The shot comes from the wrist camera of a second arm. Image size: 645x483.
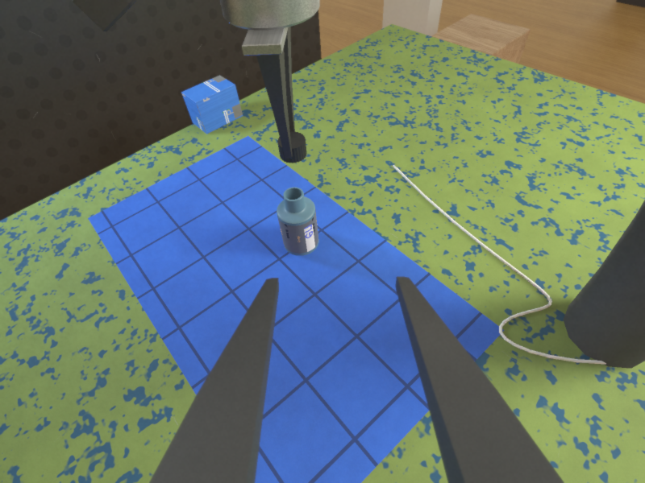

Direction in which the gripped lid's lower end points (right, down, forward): [0.06, 0.62, 0.78]
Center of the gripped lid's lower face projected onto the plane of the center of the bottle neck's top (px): (296, 174)
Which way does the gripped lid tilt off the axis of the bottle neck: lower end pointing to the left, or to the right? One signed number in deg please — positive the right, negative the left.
0
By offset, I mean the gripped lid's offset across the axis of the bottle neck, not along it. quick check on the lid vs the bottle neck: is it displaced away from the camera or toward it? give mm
away from the camera, 25.5 mm
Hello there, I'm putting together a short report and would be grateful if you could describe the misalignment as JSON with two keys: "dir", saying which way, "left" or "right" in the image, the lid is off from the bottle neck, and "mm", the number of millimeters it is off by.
{"dir": "right", "mm": 5.6}
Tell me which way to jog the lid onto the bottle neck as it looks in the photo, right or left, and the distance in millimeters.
Left, 5.6 millimeters
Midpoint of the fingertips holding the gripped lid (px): (290, 147)
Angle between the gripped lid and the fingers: 1°
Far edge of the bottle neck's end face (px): (292, 187)
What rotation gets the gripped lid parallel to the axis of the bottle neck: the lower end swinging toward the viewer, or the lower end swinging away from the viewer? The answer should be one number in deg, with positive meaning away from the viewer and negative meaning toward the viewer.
-1
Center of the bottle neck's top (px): (293, 193)
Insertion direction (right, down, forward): [0.07, 0.63, 0.77]
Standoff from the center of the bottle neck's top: 24.0 mm
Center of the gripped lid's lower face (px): (293, 154)
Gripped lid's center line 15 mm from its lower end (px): (291, 140)
